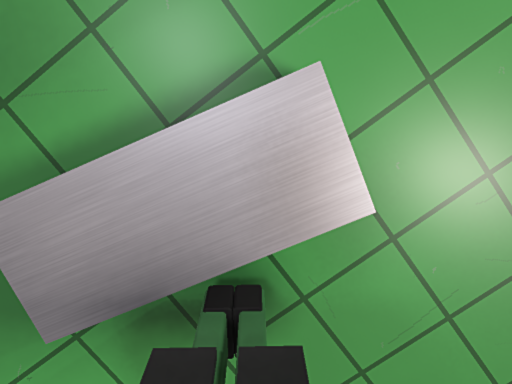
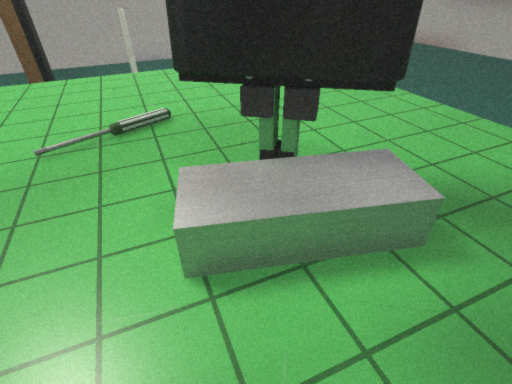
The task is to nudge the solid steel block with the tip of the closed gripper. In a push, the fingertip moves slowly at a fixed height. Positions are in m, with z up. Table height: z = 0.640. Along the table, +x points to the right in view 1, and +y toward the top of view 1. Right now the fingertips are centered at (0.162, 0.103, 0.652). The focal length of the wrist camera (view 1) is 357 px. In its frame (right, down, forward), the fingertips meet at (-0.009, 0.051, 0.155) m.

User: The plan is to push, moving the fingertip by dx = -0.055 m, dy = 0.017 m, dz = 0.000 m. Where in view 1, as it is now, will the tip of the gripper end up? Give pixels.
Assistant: (104, 272)

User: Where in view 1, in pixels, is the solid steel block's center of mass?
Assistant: (181, 202)

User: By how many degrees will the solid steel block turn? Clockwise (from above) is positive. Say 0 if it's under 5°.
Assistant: 17
